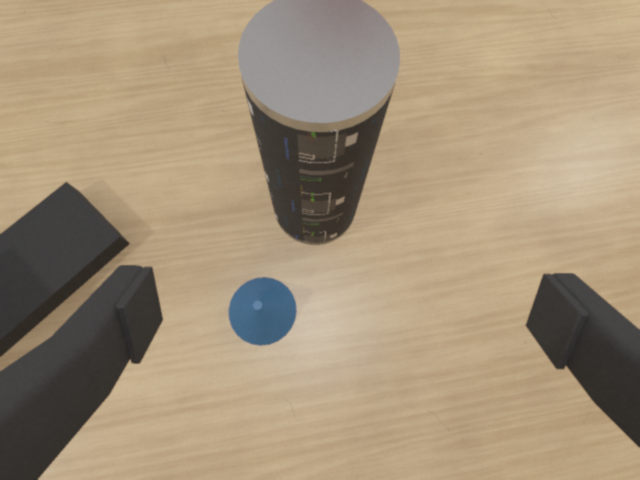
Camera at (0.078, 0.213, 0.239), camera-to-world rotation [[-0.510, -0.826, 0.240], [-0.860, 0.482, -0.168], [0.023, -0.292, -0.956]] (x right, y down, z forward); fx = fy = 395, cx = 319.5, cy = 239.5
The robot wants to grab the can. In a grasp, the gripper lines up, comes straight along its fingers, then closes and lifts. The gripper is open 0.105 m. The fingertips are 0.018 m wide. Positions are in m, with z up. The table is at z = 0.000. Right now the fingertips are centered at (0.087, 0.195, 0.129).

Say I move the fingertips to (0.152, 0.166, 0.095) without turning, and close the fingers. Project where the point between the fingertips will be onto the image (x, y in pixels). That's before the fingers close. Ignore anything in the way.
(319, 140)

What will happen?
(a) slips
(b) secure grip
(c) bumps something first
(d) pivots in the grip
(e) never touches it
b
